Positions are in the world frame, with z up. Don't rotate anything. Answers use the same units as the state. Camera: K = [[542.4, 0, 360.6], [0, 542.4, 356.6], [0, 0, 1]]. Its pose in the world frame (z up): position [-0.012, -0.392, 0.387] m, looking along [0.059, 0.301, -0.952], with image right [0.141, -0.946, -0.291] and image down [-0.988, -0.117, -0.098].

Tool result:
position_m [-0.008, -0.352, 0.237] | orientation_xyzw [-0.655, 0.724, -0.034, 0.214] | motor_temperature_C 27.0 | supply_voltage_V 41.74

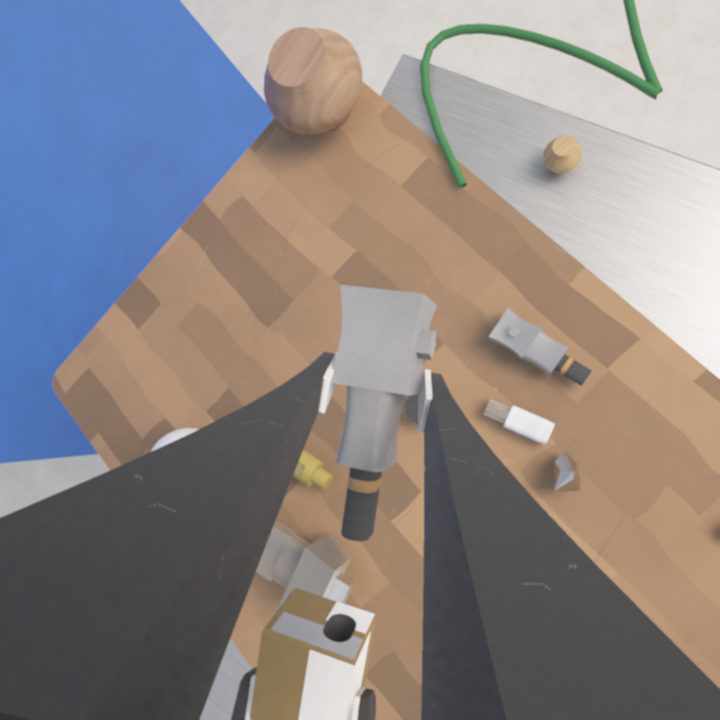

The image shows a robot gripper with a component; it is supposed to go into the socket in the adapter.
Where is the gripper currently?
[-0.008, -0.352, 0.237]
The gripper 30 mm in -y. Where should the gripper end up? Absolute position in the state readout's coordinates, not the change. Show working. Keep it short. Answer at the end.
Now at [-0.008, -0.352, 0.237]
Move by [0.000, -0.030, 0.000]
x: -0.008 + 0.000 = -0.008
y: -0.352 - 0.030 = -0.382
z: 0.237 + 0.000 = 0.237
Final answer: [-0.008, -0.382, 0.237]
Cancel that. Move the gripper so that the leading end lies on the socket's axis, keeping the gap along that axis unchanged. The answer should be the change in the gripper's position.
[0.000, 0.000, 0.002]
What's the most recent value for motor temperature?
27.0 C
